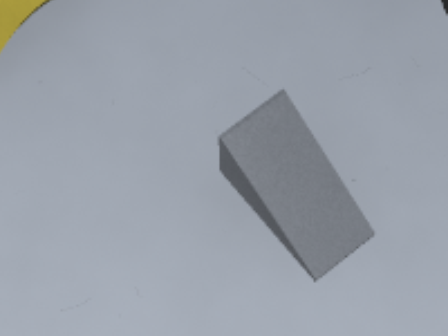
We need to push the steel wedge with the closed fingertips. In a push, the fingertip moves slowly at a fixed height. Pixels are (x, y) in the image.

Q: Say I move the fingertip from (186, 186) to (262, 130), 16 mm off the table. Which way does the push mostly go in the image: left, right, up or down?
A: right

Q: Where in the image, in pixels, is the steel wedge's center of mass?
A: (284, 176)

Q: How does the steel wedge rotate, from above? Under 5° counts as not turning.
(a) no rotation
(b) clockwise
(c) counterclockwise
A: b
